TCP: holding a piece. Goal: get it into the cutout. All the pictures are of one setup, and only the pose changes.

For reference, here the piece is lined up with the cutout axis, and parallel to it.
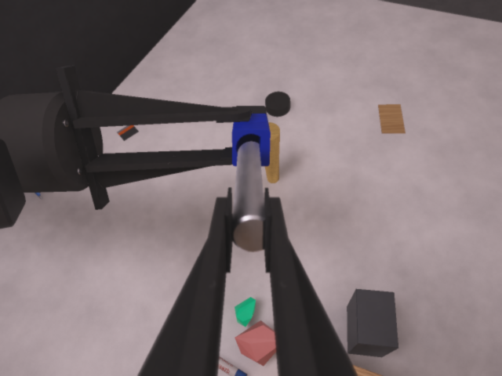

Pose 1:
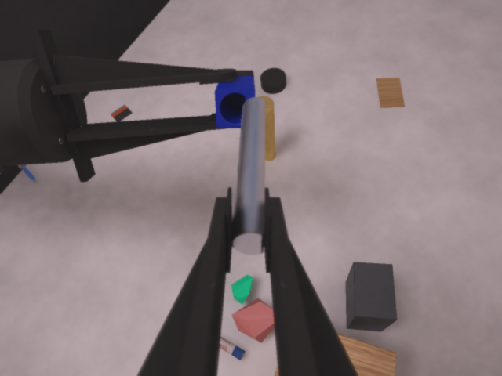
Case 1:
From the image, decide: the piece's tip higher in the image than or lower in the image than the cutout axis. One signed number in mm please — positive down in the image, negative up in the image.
-3.5
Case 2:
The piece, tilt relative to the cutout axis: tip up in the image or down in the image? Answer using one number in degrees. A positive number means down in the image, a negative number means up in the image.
-19
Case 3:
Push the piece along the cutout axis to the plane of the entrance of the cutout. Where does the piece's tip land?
(256, 102)

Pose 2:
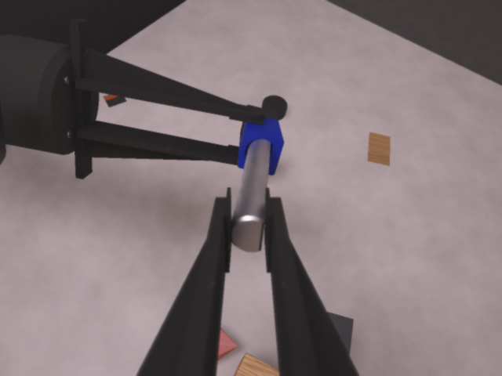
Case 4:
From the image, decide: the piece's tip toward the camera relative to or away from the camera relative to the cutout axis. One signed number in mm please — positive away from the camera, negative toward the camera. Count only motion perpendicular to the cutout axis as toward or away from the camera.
-1.9
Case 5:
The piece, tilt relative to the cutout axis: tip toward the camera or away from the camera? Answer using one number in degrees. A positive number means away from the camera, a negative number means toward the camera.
0
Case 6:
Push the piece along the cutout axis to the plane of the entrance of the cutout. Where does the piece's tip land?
(261, 151)

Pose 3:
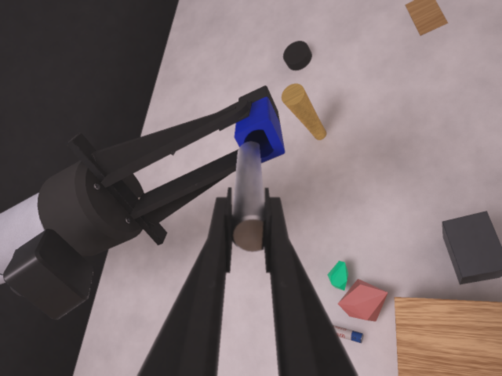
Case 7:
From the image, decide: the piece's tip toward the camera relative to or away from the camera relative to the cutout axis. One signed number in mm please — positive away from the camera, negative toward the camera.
5.5
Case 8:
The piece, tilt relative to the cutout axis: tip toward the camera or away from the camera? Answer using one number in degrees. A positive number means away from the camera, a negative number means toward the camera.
7
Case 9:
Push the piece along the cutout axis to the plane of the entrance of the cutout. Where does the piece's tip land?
(251, 153)

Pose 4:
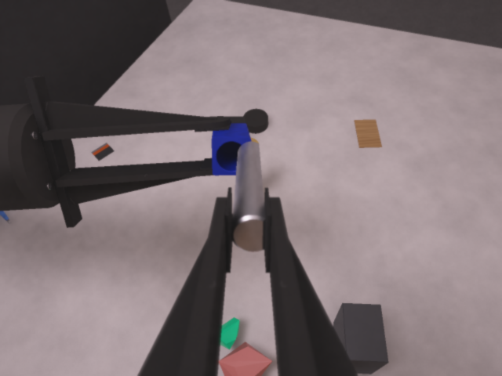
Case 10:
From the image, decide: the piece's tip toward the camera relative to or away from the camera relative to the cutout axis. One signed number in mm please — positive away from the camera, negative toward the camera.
-0.4
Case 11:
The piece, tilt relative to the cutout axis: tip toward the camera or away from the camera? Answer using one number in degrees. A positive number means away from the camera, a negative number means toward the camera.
-3
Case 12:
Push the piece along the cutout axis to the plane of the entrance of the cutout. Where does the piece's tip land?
(250, 153)

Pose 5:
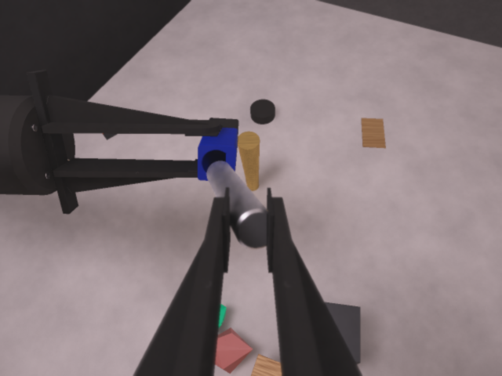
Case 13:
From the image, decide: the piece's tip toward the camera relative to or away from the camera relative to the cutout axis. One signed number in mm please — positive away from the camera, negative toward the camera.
0.9
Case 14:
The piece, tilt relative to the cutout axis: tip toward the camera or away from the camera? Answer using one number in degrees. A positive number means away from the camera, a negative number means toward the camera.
11
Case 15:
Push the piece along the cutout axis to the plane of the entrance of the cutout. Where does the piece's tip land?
(221, 166)

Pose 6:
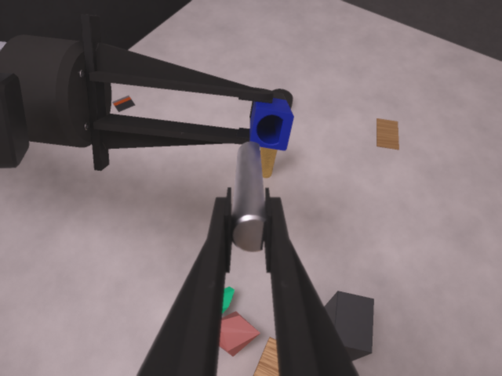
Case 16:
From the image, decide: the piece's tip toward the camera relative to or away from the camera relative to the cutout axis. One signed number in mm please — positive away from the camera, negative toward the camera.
9.5
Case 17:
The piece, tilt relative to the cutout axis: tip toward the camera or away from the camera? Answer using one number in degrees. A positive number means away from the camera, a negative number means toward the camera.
0
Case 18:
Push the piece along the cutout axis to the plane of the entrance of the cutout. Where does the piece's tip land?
(250, 147)

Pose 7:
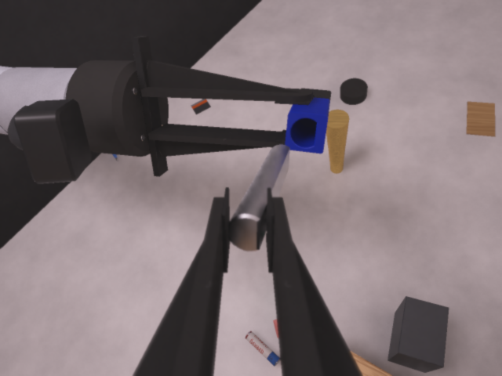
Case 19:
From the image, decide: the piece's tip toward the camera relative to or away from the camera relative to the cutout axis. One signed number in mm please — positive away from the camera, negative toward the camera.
14.4
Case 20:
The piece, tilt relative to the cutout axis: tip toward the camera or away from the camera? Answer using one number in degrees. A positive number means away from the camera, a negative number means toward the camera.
3
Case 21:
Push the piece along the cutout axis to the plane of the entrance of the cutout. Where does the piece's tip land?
(284, 150)
